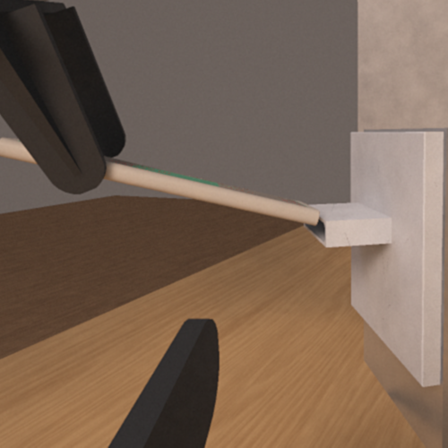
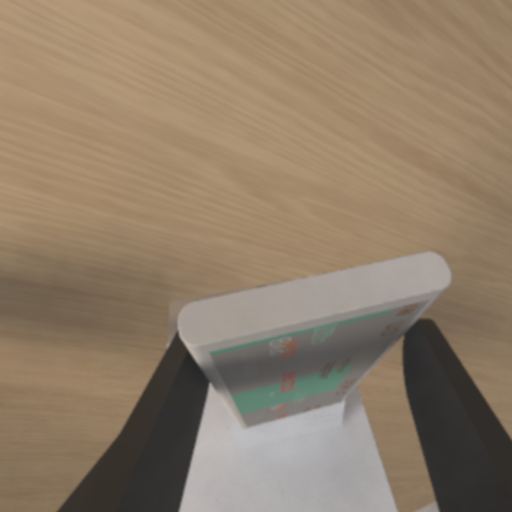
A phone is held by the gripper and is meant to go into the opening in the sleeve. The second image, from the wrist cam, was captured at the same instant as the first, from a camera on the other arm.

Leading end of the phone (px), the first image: [307, 212]
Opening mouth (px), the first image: [313, 224]
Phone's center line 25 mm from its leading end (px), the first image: [261, 202]
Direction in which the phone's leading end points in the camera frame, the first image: [0.94, 0.23, 0.26]
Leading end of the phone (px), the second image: [291, 406]
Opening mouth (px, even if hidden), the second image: [286, 397]
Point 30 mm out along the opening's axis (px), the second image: [284, 366]
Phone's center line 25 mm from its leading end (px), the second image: [293, 397]
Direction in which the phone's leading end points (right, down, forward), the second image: [-0.05, 0.56, 0.83]
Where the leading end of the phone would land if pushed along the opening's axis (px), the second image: [291, 409]
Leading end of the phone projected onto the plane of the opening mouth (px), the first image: [312, 212]
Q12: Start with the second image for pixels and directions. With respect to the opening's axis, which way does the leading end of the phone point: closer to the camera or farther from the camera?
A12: Farther
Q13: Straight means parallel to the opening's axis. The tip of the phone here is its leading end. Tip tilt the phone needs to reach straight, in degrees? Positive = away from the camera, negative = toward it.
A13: -15°
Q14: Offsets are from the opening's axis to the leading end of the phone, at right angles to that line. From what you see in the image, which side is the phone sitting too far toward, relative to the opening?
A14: The right
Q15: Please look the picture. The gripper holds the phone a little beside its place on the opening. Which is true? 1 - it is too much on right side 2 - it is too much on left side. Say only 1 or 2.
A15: 1
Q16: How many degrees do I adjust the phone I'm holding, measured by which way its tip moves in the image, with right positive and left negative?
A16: 2°
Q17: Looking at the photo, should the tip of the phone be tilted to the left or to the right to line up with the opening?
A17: To the right.
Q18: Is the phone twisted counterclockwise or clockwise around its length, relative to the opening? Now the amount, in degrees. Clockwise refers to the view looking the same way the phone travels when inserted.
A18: 2 degrees counterclockwise
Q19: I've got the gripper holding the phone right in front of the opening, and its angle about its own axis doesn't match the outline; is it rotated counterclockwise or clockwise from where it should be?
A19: It's rotated 2° counterclockwise from where it should be.
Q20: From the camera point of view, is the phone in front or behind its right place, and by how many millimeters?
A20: In front, 5.7 mm
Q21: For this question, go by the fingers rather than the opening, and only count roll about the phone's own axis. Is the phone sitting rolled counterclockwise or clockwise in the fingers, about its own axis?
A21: Counterclockwise
